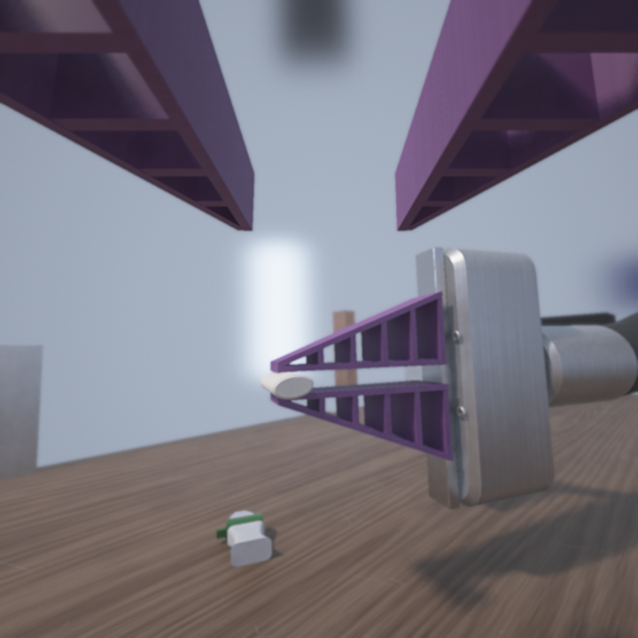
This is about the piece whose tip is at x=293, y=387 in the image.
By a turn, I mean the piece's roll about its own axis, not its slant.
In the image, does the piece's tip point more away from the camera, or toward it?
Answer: toward
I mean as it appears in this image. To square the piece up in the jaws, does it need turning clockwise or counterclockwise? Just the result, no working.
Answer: clockwise
